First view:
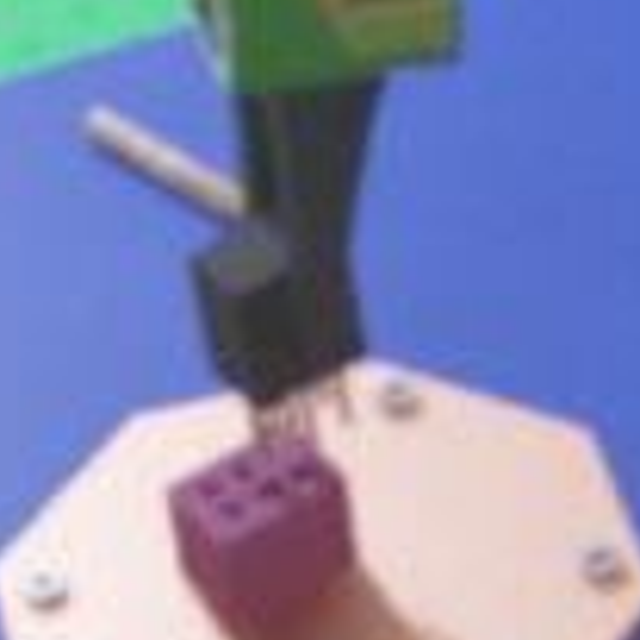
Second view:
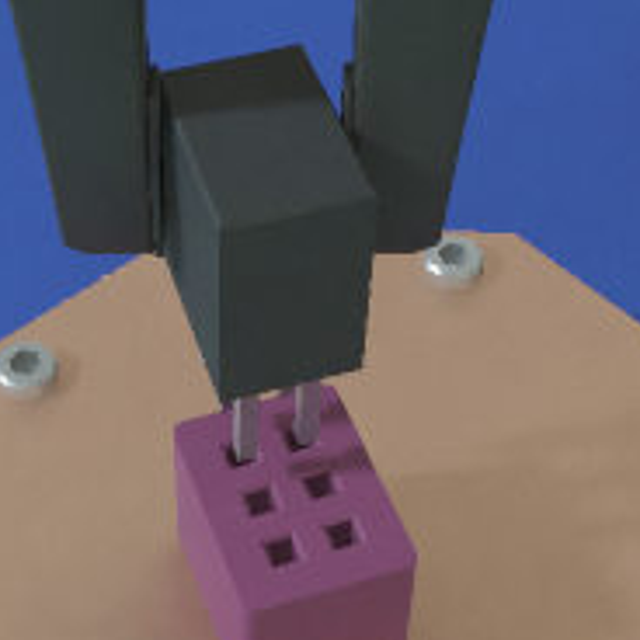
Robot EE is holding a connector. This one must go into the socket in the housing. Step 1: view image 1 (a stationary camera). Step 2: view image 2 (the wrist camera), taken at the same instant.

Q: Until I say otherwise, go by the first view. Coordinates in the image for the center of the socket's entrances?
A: x=255, y=480
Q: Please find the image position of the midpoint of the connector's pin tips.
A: x=303, y=433
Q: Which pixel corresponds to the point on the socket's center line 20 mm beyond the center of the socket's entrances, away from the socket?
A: x=234, y=355
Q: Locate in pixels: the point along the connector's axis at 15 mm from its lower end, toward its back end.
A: x=285, y=340
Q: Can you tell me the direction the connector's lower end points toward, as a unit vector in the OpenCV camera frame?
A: [0.07, 0.71, 0.70]
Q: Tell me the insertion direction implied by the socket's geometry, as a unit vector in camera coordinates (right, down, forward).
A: [0.04, 0.73, 0.69]
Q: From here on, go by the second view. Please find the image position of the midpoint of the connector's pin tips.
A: x=257, y=395
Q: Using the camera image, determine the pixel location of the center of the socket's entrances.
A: x=291, y=491
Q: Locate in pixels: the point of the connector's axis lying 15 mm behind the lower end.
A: x=259, y=273
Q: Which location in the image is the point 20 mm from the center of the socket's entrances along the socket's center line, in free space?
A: x=296, y=323
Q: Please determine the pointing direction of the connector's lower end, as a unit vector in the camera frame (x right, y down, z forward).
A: [0.00, 0.65, 0.76]
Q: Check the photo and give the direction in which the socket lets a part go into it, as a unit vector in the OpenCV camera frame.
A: [0.00, 0.68, 0.74]
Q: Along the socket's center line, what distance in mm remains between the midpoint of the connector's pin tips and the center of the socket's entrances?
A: 3.1 mm
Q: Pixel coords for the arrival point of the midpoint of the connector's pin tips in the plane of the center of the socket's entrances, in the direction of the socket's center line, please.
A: x=256, y=419
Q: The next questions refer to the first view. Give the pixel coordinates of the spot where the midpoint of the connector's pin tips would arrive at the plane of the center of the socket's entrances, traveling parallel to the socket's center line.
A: x=306, y=452
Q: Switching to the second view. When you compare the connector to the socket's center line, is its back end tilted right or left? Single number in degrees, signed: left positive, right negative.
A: -1
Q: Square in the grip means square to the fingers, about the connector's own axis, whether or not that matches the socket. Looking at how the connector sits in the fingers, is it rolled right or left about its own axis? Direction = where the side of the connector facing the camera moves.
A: right
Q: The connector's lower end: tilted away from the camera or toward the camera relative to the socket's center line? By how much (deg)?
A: away, 2 deg
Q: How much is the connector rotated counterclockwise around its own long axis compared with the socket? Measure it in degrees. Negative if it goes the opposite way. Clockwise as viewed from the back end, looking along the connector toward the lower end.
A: -2
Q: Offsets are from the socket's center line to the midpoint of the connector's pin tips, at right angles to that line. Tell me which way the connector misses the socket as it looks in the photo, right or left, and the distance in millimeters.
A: Left, 2.9 millimeters
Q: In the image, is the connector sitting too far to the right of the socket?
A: No
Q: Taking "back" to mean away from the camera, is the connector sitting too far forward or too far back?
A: too far back
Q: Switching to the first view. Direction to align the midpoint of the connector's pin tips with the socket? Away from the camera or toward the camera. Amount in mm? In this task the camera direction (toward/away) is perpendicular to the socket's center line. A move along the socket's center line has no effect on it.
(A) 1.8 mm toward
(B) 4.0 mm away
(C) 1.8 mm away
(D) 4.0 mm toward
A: D
